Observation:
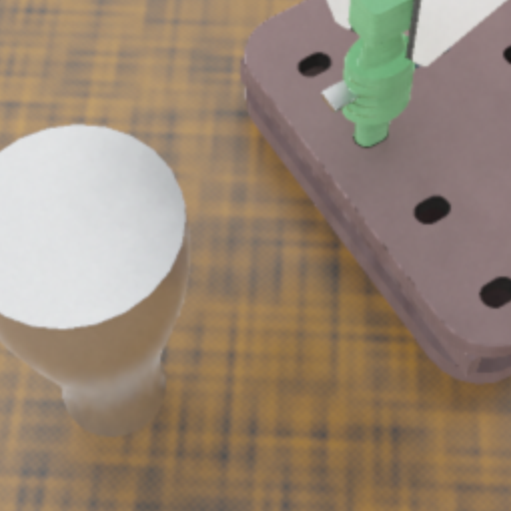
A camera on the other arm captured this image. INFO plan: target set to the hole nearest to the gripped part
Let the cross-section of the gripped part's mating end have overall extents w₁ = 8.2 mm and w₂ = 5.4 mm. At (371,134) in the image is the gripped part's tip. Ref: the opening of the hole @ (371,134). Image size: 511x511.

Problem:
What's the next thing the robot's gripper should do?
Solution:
It's lined up and straight, so guide it straight in.

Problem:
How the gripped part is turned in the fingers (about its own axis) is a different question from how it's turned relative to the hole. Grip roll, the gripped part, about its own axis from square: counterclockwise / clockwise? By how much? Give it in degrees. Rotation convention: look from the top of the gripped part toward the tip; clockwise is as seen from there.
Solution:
25° clockwise

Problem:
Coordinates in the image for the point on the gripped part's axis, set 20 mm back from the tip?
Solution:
(377,83)

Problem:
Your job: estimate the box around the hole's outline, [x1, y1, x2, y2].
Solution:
[353, 120, 388, 148]

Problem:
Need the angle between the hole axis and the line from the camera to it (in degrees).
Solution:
33

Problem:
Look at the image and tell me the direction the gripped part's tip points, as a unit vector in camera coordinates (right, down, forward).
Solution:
[0.02, 0.57, 0.82]

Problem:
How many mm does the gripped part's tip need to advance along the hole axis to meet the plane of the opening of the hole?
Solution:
0.2 mm

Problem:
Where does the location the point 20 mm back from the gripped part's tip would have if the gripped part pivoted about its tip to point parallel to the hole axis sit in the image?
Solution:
(377,83)

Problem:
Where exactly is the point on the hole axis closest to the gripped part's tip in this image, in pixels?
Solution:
(371,133)

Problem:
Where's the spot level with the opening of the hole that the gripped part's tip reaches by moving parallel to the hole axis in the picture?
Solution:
(371,134)
